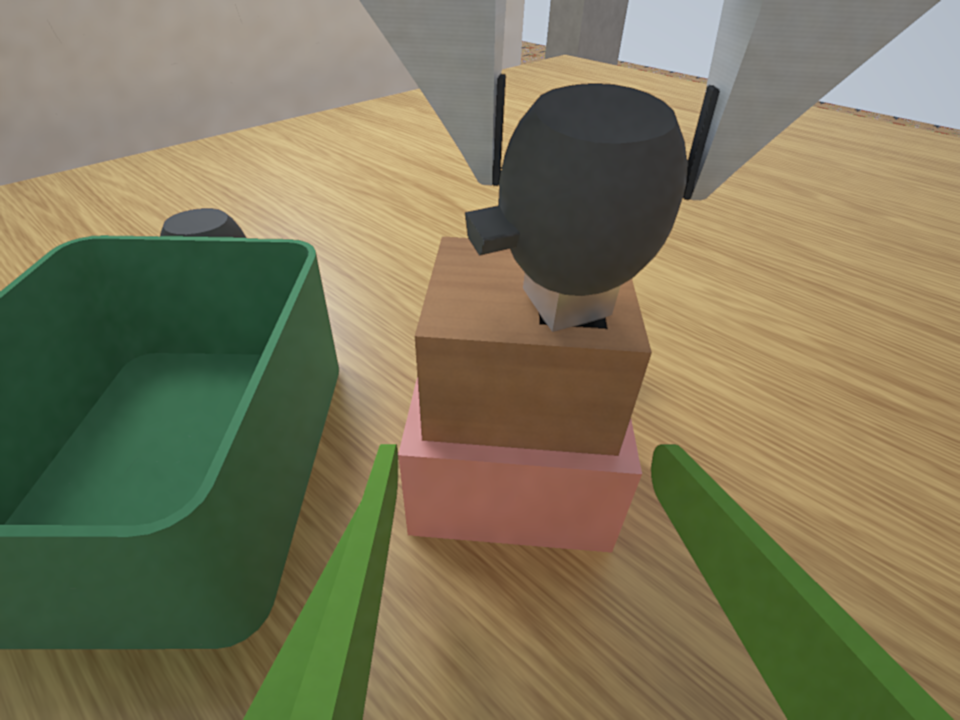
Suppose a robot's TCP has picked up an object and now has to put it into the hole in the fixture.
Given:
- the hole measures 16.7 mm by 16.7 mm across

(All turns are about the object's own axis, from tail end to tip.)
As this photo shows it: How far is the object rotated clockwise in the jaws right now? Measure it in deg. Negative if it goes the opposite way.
-29
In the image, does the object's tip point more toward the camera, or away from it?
Away
